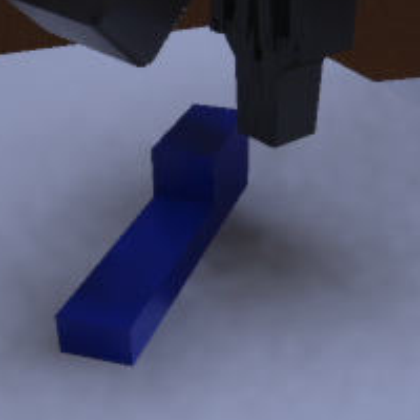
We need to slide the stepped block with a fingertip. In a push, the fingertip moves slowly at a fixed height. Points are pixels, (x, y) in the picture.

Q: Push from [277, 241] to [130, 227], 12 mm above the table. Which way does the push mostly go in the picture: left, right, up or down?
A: left

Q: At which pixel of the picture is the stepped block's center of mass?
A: [181, 206]

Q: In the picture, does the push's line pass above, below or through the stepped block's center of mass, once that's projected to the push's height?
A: Below it

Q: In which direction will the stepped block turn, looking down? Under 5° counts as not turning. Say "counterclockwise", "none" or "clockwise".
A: clockwise
